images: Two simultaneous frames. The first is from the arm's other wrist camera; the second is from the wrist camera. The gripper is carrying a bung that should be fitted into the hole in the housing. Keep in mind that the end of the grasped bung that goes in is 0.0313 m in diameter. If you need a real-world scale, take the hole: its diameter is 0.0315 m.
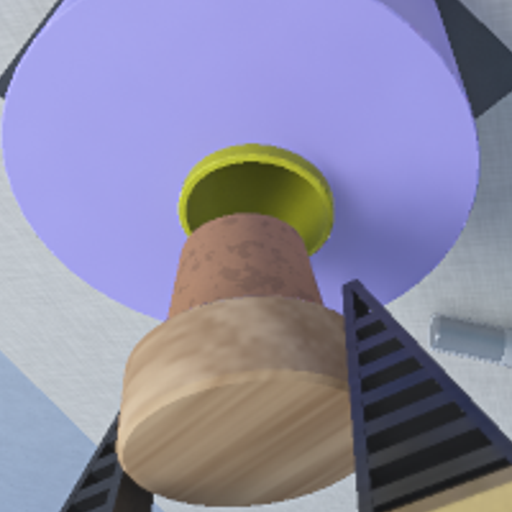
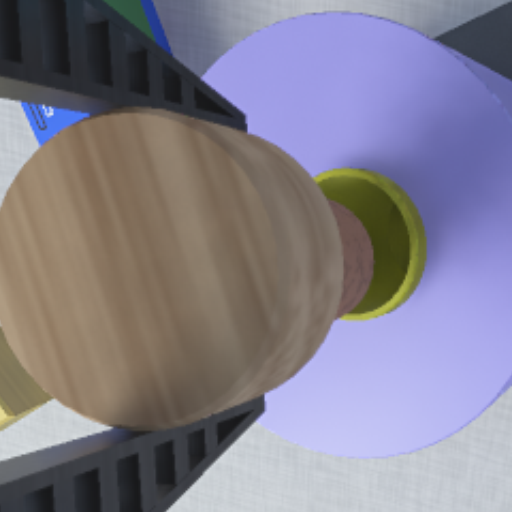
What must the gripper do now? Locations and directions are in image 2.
Tilt the bung's tail end 3.8° toward the bottom of the picture and 7.9° further from the camera, pivoting on its leading end. Shift the bung 2.1 mm toward the top of the picture. Then push it straight in.
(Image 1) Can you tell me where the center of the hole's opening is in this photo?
(256, 217)
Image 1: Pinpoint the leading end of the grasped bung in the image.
(243, 257)
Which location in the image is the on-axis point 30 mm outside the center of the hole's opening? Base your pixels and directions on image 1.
(243, 327)
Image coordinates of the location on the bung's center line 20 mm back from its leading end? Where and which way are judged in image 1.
(248, 339)
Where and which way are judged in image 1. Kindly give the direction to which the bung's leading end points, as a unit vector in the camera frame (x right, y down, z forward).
[-0.12, -0.62, 0.77]
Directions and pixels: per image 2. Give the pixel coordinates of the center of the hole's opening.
(347, 245)
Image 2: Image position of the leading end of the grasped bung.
(313, 260)
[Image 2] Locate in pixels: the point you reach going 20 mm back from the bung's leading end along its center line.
(243, 264)
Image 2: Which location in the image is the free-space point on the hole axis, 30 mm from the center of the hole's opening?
(234, 261)
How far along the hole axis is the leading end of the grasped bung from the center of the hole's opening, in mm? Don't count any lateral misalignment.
11.1 mm
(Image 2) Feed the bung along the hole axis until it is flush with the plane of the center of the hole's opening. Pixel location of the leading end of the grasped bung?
(348, 255)
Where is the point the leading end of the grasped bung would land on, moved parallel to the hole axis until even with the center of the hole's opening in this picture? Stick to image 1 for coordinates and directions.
(248, 220)
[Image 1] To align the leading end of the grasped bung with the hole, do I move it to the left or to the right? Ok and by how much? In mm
1.6 mm right
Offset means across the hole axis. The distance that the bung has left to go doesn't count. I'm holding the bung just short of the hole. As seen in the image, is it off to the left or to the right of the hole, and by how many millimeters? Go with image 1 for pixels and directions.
To the left, 1.6 mm
